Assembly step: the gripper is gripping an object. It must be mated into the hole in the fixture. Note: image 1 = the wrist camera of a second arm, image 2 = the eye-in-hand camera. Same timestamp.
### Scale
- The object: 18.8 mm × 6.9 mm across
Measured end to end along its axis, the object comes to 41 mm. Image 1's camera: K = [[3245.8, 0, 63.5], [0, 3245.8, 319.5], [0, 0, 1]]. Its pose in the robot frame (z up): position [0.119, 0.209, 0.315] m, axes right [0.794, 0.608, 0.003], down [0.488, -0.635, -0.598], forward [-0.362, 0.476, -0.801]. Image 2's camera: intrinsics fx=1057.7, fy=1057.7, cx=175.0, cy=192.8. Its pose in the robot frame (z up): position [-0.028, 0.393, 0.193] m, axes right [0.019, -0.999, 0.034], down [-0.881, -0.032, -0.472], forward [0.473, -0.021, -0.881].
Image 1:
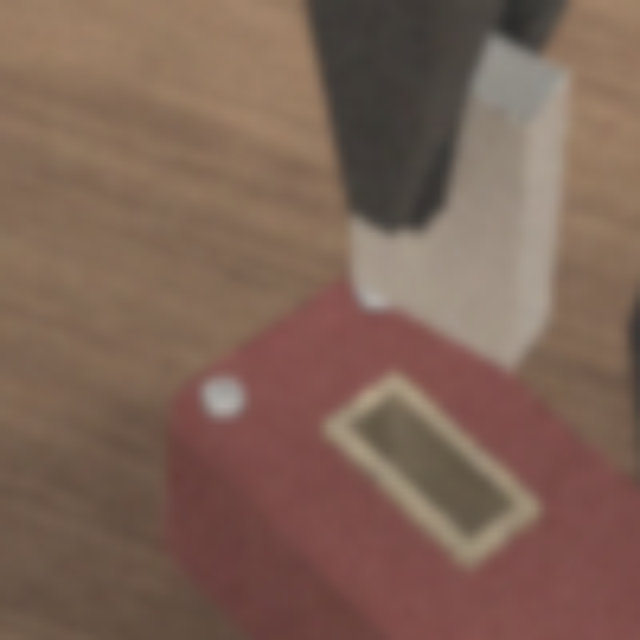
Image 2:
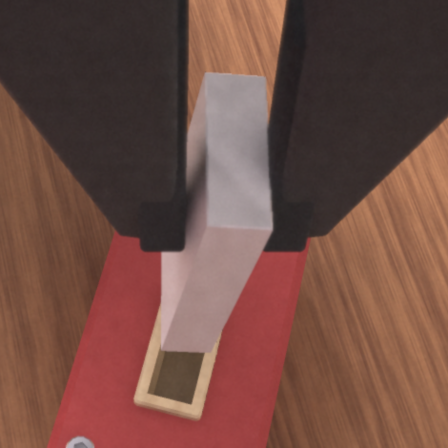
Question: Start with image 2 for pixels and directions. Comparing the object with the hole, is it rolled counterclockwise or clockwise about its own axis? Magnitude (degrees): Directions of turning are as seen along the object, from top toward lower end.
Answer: counterclockwise, 14°

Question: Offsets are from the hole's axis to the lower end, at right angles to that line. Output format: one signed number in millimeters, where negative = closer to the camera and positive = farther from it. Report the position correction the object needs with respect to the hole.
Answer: 1.5

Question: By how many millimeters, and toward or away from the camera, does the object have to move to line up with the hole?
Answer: 1.5 mm away from the camera.

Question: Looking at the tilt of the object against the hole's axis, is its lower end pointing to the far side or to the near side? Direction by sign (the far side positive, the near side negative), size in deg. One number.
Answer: 1

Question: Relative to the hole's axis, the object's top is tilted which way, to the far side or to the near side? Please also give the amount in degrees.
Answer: near side, 1°

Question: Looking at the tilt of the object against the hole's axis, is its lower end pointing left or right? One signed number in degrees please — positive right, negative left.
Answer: -6

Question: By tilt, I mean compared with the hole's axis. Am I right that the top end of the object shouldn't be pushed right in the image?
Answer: Yes
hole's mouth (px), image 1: (431, 464)
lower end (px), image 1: (449, 303)
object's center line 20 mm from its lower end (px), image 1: (454, 187)
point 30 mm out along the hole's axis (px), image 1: (460, 293)
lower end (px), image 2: (185, 288)
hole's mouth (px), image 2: (183, 343)
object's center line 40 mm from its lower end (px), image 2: (236, 151)
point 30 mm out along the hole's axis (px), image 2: (192, 268)
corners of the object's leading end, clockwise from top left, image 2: (161, 226), (208, 229), (210, 353), (160, 351)
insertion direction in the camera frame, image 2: [-0.03, 0.47, 0.88]
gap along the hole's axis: 26.4 mm
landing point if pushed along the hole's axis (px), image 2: (178, 352)
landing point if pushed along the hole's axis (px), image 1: (424, 452)

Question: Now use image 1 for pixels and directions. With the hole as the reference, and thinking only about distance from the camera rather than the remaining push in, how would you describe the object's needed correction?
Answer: Closer to the camera

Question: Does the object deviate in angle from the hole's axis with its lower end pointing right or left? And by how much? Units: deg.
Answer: right, 4°

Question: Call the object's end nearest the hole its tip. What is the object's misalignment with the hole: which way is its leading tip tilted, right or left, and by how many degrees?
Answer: Right, 4 degrees
